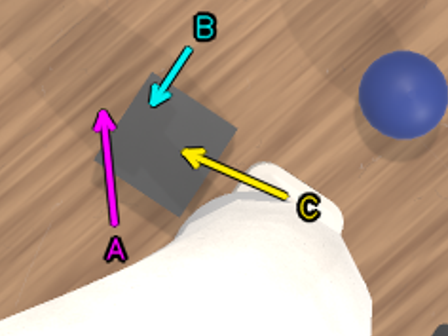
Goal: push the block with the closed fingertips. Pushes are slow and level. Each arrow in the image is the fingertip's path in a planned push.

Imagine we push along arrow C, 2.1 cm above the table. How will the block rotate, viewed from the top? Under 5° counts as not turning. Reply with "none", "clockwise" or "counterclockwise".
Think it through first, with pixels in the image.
The push goes from [284, 196] to [185, 152].
In the image, it goes mostly left.
The center of mass is at [166, 143].
The push's line passes through the center of mass.
Pushing left, through the center of mass, slides it with almost no turn.
Answer: none
